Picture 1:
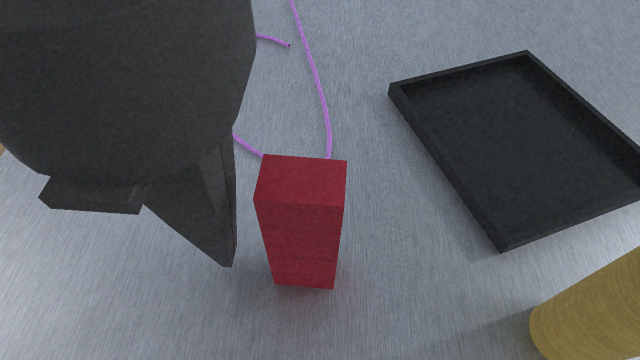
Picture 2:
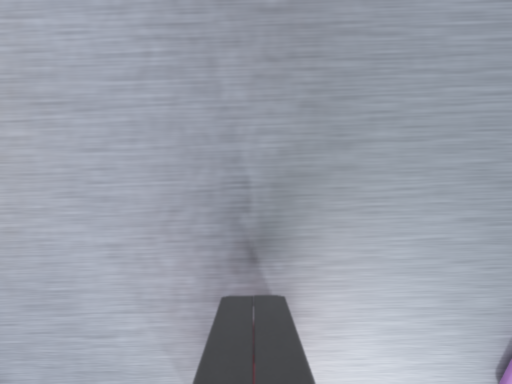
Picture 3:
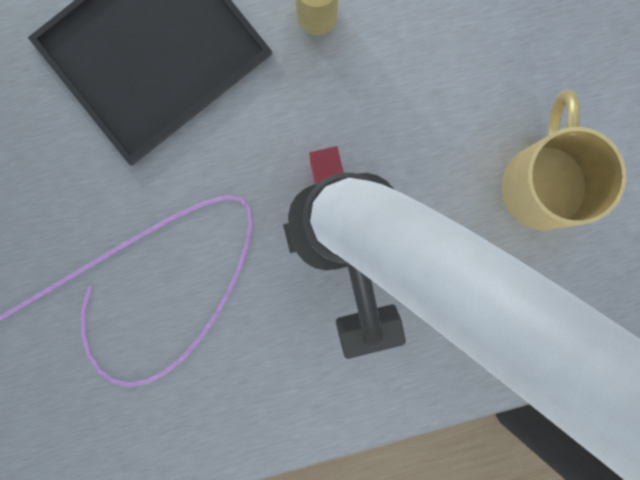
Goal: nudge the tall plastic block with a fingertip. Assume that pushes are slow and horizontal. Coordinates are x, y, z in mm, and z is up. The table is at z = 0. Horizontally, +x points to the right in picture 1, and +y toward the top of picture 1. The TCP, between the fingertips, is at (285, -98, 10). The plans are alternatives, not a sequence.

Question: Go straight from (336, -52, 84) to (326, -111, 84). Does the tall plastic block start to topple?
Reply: Yes

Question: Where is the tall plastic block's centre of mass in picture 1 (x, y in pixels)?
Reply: (304, 233)

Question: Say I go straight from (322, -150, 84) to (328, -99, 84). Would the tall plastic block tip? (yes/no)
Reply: yes

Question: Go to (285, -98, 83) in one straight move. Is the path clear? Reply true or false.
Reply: true

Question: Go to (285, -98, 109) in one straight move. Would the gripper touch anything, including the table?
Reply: No.
